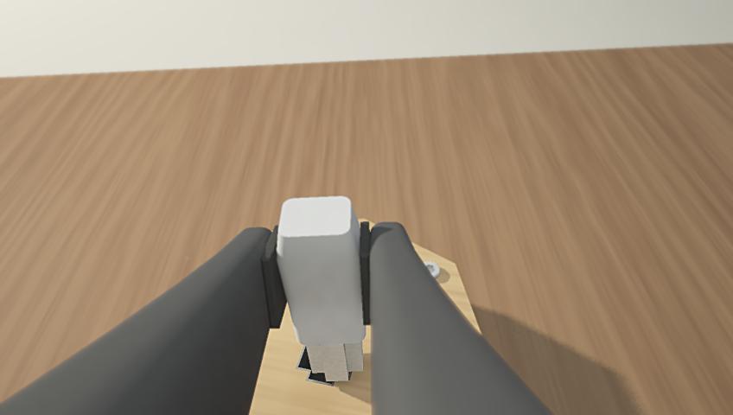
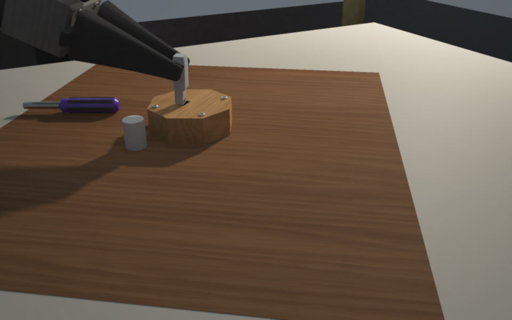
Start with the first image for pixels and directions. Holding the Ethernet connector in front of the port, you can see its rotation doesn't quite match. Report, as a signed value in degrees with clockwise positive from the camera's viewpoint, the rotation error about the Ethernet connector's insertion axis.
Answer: -15 degrees

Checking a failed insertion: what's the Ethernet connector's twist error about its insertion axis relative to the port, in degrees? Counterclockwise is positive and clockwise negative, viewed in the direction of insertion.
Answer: 15°

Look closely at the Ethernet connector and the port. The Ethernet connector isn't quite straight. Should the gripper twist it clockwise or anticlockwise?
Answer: clockwise

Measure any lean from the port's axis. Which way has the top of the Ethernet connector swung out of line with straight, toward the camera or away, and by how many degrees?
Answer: Away from the camera, 2°

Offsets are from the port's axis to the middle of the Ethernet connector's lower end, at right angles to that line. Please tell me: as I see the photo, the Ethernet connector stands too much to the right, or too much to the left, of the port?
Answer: Too much to the right

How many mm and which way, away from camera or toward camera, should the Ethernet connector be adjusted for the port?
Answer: 2 mm away from the camera.

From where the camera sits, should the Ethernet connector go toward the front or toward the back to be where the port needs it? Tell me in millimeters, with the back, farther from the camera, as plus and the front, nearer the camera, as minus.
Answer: +2 mm
